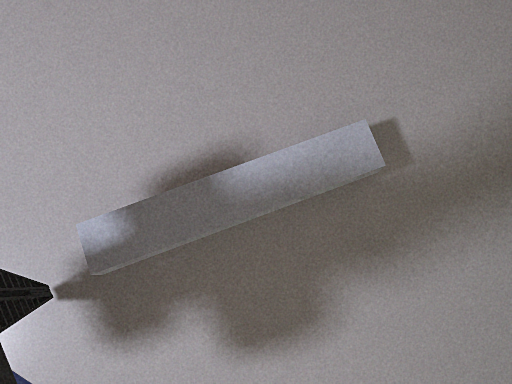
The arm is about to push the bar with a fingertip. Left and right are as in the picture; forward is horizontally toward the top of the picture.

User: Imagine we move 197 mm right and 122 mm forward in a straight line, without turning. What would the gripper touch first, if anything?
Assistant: The bar
